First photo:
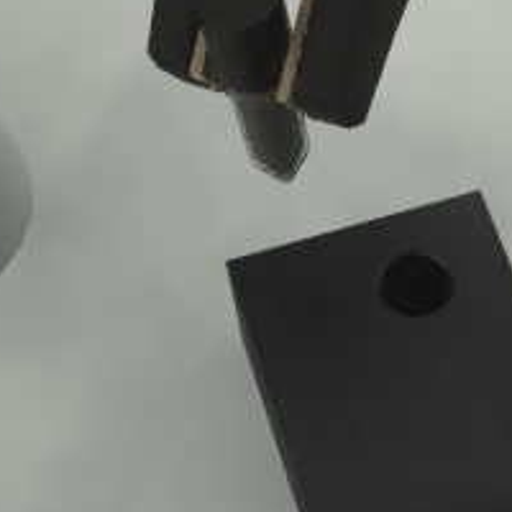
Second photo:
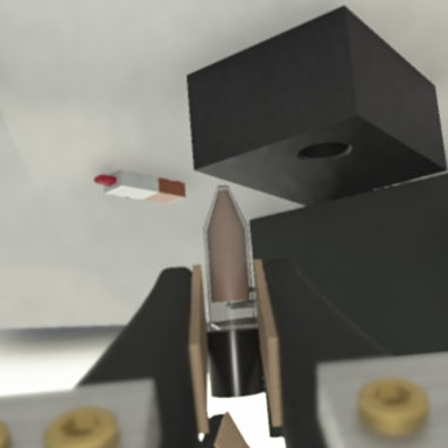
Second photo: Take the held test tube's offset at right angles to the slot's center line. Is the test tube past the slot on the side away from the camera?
No
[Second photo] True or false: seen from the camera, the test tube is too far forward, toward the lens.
True
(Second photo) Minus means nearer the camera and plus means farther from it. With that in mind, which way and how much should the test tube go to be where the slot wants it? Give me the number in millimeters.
+7.8 mm
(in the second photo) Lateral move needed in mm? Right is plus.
20.6 mm
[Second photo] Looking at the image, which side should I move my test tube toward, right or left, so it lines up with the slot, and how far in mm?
Right, 20.6 mm
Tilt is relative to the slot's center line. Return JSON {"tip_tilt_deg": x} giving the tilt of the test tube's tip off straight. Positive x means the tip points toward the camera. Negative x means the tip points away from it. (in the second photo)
{"tip_tilt_deg": 7}
